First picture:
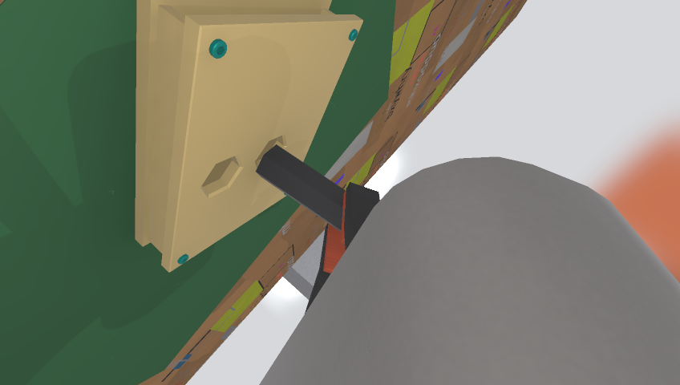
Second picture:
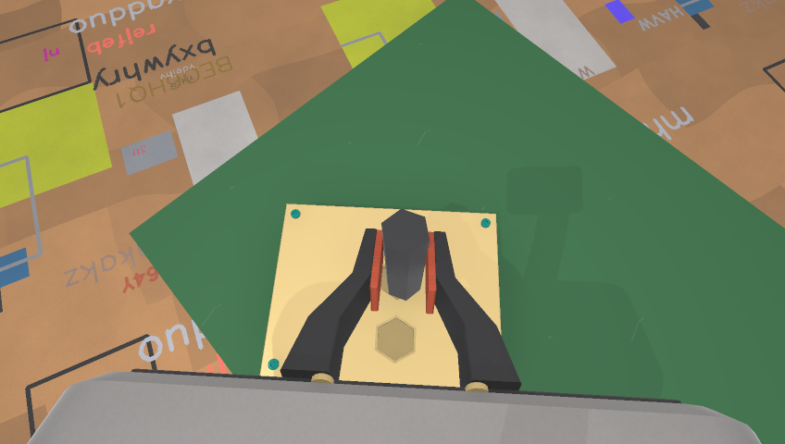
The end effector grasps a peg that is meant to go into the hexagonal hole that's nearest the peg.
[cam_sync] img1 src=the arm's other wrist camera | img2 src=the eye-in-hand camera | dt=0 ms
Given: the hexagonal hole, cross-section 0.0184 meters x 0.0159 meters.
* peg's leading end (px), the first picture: (268, 160)
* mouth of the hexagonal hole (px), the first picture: (271, 153)
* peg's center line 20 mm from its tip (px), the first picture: (305, 186)
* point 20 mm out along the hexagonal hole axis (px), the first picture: (306, 181)
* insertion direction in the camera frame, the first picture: [-0.77, -0.61, 0.20]
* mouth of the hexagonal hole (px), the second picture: (398, 277)
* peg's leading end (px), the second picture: (403, 283)
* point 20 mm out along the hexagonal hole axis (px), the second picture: (399, 268)
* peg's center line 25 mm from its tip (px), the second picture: (403, 265)
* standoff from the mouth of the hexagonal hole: 1.0 mm
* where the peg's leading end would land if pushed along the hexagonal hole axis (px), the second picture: (403, 283)
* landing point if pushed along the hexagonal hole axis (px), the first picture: (266, 159)
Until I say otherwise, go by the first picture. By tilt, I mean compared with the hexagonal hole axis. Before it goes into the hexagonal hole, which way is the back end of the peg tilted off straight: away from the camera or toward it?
The back end is tilted 4° away from the camera.
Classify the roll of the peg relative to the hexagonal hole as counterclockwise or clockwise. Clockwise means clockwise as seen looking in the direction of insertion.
counterclockwise
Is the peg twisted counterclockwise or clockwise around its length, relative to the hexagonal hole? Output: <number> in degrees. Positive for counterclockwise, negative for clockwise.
+11
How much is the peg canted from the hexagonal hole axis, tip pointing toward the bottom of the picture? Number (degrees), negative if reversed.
+5
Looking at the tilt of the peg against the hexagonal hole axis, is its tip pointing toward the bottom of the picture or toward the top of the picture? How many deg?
5° down
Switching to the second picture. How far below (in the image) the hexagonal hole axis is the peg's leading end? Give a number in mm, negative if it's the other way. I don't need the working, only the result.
+2.6
